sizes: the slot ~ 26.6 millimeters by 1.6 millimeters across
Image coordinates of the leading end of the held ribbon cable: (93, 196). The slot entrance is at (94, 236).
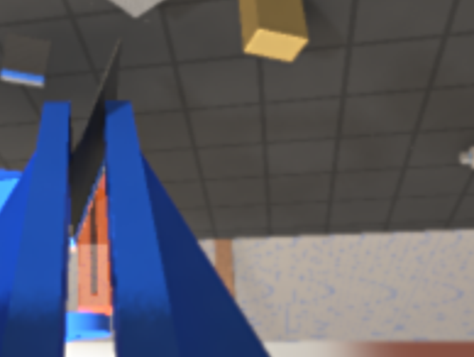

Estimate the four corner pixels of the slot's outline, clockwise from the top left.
(90, 185), (96, 185), (98, 292), (91, 292)
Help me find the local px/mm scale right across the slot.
4.0
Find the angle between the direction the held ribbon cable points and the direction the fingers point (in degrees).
55 degrees
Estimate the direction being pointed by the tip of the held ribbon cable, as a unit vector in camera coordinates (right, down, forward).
[-0.03, 0.48, 0.87]
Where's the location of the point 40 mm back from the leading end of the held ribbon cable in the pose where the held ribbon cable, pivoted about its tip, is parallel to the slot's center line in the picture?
(94, 114)
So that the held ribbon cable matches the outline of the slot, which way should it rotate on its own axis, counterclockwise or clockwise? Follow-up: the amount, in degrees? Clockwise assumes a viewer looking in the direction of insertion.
counterclockwise, 20 degrees
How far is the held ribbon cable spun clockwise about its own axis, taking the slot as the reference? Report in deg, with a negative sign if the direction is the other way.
+20
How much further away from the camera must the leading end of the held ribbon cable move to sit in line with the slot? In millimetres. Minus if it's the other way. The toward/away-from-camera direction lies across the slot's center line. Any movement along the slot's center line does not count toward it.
-3.4
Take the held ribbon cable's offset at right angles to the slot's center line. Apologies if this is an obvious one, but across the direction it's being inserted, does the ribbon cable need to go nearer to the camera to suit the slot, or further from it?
nearer
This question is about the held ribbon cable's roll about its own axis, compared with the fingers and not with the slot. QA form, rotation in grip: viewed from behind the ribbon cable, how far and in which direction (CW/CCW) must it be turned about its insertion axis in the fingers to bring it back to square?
20° CCW
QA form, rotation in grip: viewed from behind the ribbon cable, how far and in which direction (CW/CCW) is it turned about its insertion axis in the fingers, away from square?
20° CW
